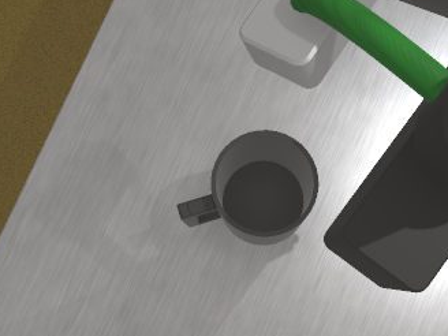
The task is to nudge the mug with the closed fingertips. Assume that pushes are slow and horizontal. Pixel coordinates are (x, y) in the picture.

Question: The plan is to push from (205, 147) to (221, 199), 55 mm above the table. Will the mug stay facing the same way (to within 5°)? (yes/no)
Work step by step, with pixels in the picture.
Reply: In the picture, it goes mostly down.
The center of mass is at (256, 196).
The push's line passes left of the center of mass.
Pushing down, left of the center of mass, turns it counterclockwise.
Answer: no
